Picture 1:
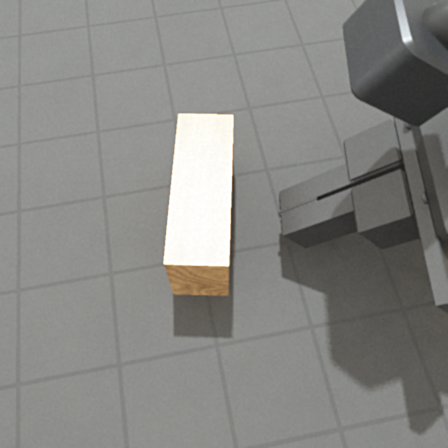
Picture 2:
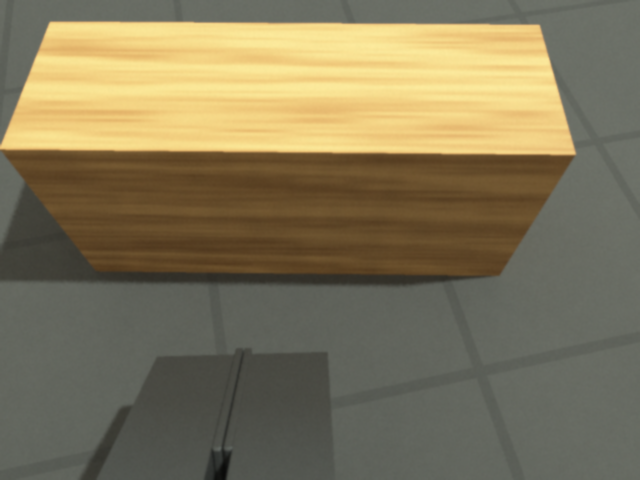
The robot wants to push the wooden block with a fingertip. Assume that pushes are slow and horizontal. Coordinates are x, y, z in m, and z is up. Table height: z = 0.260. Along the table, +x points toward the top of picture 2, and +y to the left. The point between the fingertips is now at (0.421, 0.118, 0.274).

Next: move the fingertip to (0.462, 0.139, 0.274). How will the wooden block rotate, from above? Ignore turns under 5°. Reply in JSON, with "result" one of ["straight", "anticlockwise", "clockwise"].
{"result": "clockwise"}

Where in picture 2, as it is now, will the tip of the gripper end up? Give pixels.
(147, 177)

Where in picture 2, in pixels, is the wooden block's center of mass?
(295, 160)
